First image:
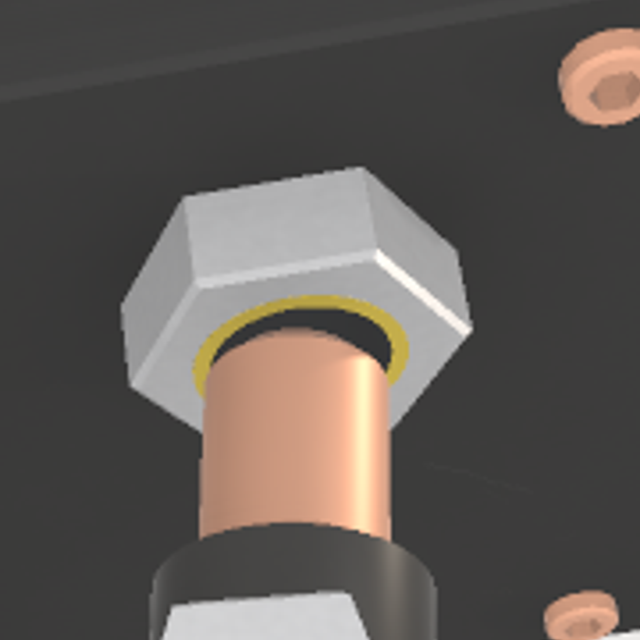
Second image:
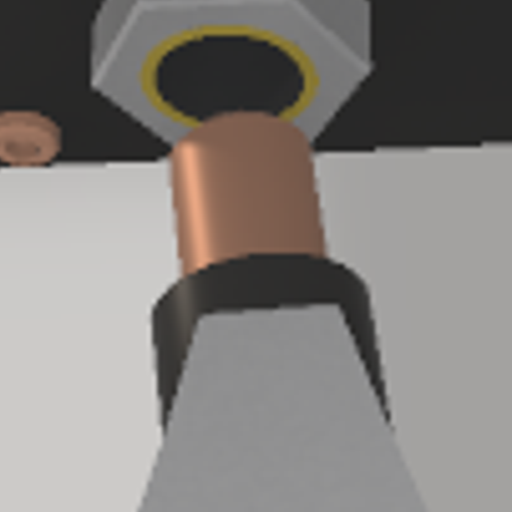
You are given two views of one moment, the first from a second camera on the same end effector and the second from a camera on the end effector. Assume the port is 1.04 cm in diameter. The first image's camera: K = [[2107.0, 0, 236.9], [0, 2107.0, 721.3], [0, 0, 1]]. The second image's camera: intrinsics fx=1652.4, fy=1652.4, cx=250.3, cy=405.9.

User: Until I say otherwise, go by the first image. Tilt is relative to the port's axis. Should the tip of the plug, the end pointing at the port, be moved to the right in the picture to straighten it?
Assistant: No
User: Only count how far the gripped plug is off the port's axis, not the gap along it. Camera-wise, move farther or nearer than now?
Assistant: Farther
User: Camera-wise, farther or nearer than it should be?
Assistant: Nearer
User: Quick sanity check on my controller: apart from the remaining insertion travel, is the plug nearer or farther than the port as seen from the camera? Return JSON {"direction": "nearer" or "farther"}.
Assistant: {"direction": "nearer"}
